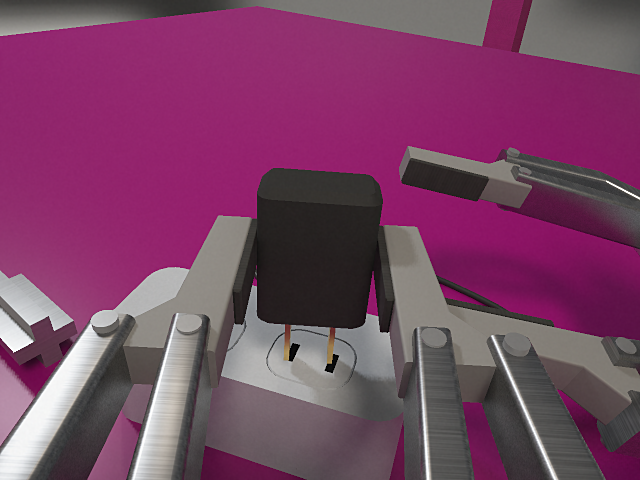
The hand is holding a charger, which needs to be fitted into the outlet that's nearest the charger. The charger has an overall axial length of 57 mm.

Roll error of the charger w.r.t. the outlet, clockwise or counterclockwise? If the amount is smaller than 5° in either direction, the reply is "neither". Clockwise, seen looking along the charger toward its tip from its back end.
counterclockwise
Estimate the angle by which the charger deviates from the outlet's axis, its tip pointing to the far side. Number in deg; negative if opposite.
-4
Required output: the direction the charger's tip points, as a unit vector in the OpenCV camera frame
[-0.07, 0.86, 0.50]
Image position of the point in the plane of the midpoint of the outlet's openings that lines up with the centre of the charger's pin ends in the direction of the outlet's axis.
[307, 360]
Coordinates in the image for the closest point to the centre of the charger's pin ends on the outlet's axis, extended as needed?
[312, 352]
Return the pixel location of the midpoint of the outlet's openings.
[312, 357]
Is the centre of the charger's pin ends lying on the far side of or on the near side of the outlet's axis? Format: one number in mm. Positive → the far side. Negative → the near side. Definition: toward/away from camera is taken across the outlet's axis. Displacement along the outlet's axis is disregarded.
-1.4
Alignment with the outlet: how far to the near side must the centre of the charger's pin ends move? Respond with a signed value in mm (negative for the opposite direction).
-1.4
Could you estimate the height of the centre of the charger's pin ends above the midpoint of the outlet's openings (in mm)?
2.4
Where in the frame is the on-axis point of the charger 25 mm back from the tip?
[313, 287]
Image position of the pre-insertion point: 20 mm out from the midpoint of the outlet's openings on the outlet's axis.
[315, 308]
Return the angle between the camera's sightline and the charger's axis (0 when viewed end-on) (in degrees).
46
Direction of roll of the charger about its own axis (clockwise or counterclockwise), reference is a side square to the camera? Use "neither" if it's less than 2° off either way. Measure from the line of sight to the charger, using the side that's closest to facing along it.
neither
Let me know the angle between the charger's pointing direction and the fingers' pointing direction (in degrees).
94
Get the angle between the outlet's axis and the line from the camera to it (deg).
43
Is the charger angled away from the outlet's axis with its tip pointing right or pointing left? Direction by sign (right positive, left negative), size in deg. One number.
-1
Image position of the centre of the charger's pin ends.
[308, 355]
